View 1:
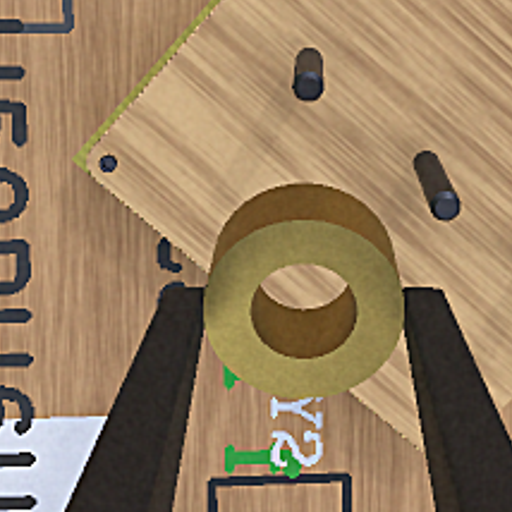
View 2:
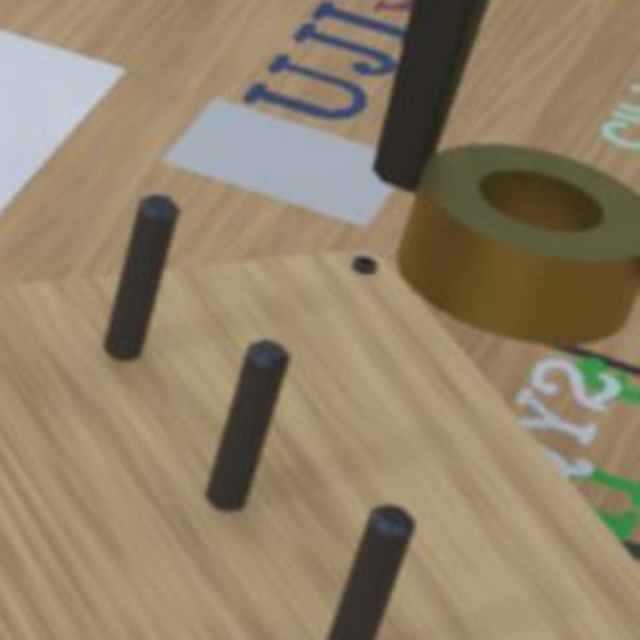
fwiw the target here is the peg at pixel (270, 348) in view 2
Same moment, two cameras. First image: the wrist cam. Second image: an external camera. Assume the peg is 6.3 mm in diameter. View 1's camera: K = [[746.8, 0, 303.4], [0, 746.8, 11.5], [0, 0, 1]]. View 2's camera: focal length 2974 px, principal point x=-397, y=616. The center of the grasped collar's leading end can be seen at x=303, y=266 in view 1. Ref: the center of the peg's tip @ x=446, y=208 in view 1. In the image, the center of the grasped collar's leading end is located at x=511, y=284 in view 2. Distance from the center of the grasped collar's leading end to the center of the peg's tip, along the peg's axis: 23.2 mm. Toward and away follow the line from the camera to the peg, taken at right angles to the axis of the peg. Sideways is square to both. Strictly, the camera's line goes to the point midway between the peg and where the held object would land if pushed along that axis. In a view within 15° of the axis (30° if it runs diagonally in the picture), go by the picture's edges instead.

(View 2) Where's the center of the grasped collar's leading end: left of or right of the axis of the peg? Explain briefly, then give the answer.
Leading end at x=511, y=284, peg at x=270, y=348
Gap along the axis ≈ 23.2 mm
Pushed straight on, it lands at x=462, y=422
Its miss has a component of 205.3 px right
Scale that way ≈ 7.32 px/mm
Offset = 205.3 / 7.32 = 28.0 mm
Answer: right
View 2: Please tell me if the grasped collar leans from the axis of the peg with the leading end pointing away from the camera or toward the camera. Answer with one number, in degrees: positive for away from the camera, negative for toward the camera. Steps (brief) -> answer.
Leading end at x=511, y=284
10 mm back along its center line: x=534, y=219
If it were straight, that would be at x=533, y=222
The difference has a component of 3.7 px away from the camera
At about 3.93 px/mm, that's 3.7 / 3.93 = 0.9 mm
Its tail end leans asin(0.9 / 10) = 5° that way, so its leading end points toward the camera
Answer: -5
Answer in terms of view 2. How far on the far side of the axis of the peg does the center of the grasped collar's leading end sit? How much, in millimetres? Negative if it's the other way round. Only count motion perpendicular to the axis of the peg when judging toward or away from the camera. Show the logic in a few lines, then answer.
View 2: leading end at x=511, y=284, peg at x=270, y=348
View 1: leading end at x=303, y=266, peg at x=446, y=208
Let g be the gap along the axis, d the offset away from view 2's camera, and s the offset to the right in view 2
s ≈ 28.0 mm
In view 2 it looks 16.4 mm out along the axis: 0.83 g + 0.56 d - 0.02 s = 16.4
In view 1 it looks -0.3 mm out along the axis: 0.41 g + 0.89 d - 0.22 s = -0.3
Solving: g = 23.2 mm, d = -4.1 mm
Answer: -4.1
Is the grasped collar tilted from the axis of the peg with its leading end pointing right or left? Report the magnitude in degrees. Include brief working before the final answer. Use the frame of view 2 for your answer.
Leading end at x=511, y=284
10 mm back along its center line: x=534, y=219
If it were straight, that would be at x=533, y=222
The difference has a component of 0.2 px right
At about 7.88 px/mm, that's 0.2 / 7.88 = 0.0 mm
Its tail end leans asin(0.0 / 10) = 0° that way
Answer: 0°
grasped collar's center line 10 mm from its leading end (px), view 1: x=303, y=301
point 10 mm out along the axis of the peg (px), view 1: x=455, y=229
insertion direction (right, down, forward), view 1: [0.01, -0.13, 0.99]
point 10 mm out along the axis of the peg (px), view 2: x=287, y=291
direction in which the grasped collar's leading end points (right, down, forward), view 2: [-0.13, 0.80, 0.59]
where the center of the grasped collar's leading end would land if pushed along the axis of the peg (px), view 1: x=305, y=212
